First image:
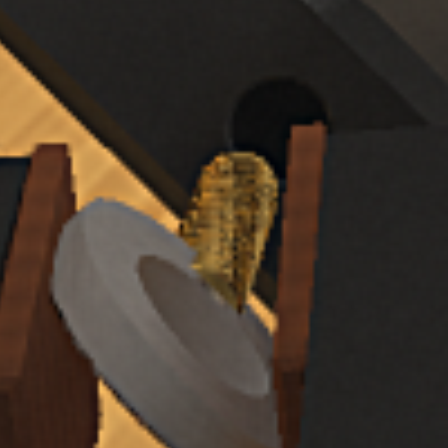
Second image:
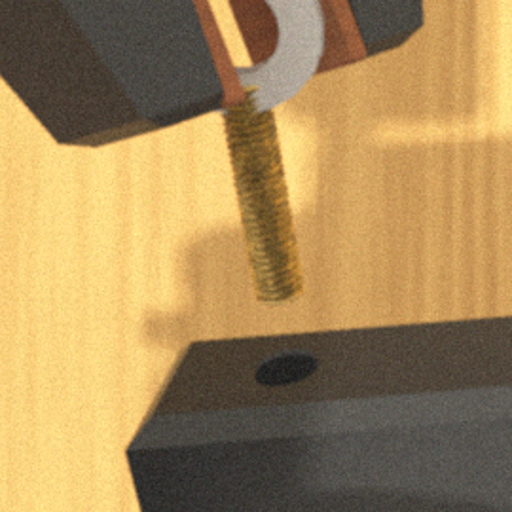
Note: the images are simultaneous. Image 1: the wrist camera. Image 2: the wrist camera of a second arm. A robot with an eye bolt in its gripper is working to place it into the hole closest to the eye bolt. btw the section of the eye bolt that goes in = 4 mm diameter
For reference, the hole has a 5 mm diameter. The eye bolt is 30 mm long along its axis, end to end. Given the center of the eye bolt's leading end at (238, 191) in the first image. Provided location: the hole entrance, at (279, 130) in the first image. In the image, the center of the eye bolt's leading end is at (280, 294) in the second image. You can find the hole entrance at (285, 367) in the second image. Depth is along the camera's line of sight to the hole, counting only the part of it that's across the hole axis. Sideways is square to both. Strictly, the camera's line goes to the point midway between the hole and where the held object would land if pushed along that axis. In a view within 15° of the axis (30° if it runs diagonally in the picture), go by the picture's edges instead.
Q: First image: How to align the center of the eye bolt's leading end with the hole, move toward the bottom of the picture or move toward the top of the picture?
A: Up
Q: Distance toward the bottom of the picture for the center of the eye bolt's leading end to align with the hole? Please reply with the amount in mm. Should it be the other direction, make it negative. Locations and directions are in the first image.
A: -1.5
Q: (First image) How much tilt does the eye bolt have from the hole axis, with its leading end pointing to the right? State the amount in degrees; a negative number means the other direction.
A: 0
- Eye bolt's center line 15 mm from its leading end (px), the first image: (204, 285)
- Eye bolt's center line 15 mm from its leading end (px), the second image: (249, 124)
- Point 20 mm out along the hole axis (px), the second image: (242, 142)
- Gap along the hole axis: 5.6 mm
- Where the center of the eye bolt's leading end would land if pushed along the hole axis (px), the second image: (291, 352)
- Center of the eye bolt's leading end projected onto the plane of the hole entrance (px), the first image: (248, 161)
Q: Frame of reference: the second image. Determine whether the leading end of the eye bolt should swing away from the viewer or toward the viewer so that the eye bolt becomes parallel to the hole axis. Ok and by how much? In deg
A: 0°
